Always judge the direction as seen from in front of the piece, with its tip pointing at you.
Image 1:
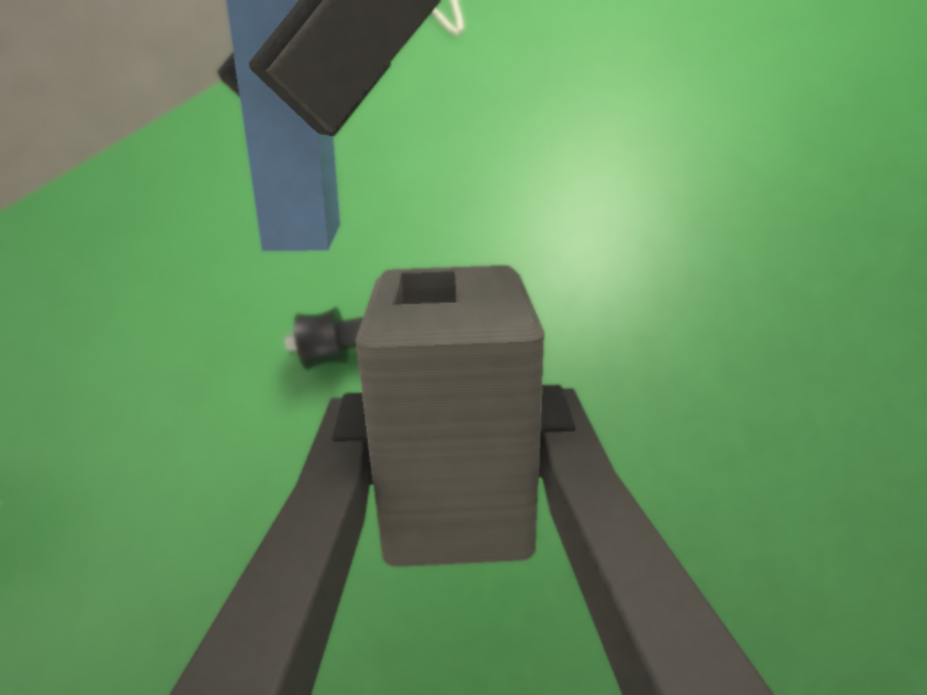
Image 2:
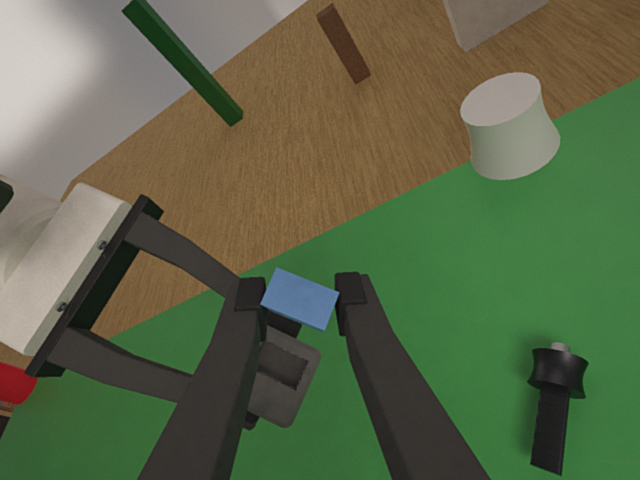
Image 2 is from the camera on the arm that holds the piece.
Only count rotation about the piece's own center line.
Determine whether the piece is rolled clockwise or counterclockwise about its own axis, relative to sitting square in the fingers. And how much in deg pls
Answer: counterclockwise, 25.2°
